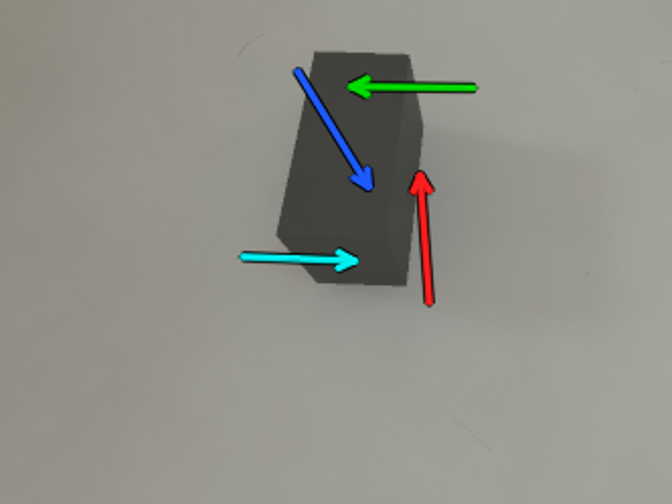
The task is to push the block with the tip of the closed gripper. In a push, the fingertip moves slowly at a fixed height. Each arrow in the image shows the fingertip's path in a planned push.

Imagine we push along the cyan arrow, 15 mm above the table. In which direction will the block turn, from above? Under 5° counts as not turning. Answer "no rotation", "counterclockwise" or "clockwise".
counterclockwise
